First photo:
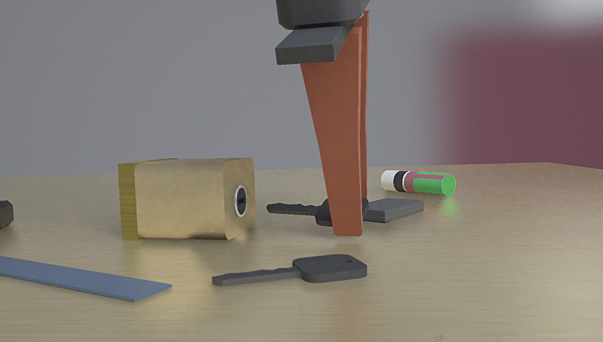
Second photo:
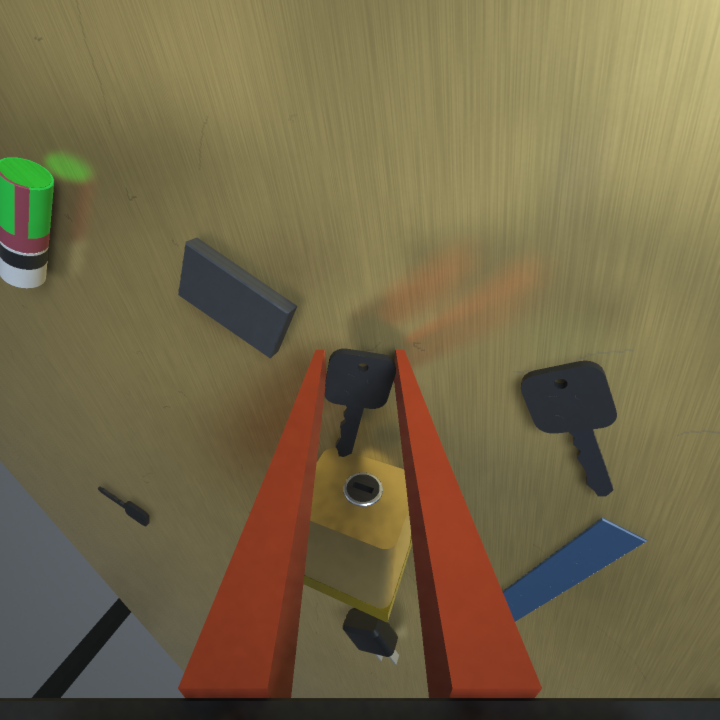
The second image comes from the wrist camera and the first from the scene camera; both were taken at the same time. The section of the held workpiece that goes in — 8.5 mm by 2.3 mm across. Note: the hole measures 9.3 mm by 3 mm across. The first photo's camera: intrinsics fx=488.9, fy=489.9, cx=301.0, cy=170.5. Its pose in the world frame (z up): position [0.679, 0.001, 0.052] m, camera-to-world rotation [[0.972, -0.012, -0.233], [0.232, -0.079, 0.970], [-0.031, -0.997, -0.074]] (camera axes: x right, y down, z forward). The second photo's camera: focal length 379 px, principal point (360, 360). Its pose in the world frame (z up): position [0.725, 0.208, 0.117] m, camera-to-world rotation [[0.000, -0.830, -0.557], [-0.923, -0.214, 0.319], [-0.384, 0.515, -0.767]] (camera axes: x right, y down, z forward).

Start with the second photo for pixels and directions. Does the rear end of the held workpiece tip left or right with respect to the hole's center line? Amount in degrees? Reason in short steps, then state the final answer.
Tip at (341, 454)
50 mm back along its center line: (362, 368)
If it were straight, that would be at (337, 361)
The difference has a component of 24.4 px right
At about 2.71 px/mm, that's 24.4 / 2.71 = 9.0 mm
Its rear end leans asin(9.0 / 50) = 10° that way, so its tip points left
Answer: 10 deg right

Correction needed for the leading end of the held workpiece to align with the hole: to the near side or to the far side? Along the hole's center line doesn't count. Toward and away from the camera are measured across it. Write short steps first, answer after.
The second photo: tip at (341, 454), hole at (363, 487)
The first photo: tip at (267, 207), hole at (241, 201)
Let g be the gap along the axis, d the offset away from the second photo's camera, and s the offset to the right in the second photo
s ≈ -9.4 mm
In the second photo it looks 13.9 mm out along the axis: 0.61 g + 0.79 d + 0.03 s = 13.9
In the first photo it looks 14.5 mm out along the axis: 0.94 g + 0.19 d - 0.3 s = 14.5
Solving: g = 10.4 mm, d = 9.9 mm
Answer: near side

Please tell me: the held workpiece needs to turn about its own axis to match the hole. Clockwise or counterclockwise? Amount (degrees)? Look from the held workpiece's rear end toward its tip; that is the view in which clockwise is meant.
23 deg clockwise

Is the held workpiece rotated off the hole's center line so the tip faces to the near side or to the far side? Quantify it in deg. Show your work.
If it were straight, the held workpiece would be seen about 42° from end-on
It's seen about 39° from end-on
Its rear end leans 42 - 39 = 3° to the near side, so its tip points to the far side
Answer: 3 deg to the far side

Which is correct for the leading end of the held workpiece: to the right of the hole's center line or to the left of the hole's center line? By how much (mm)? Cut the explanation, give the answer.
9.4 mm left
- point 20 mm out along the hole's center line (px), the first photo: (277, 201)
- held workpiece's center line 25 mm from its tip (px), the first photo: (308, 209)
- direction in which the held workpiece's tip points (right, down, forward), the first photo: [-0.91, -0.02, 0.41]
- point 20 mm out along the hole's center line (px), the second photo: (363, 456)
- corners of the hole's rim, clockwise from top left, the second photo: (354, 481), (374, 488), (371, 493), (352, 486)
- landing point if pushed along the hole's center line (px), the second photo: (341, 470)
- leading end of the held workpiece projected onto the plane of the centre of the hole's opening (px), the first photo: (249, 206)
